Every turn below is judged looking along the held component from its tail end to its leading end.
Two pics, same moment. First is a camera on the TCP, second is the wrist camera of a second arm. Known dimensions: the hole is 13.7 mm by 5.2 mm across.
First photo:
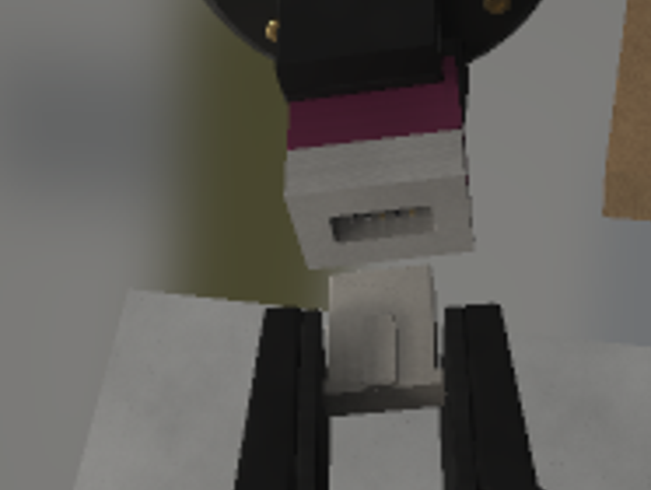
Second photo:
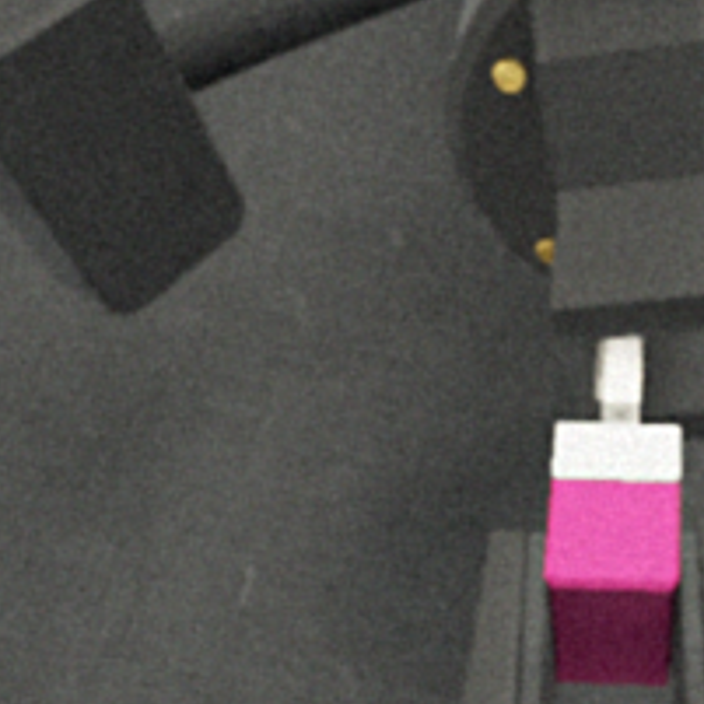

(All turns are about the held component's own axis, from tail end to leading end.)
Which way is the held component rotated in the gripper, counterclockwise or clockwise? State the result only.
counterclockwise
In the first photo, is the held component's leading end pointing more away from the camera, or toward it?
away
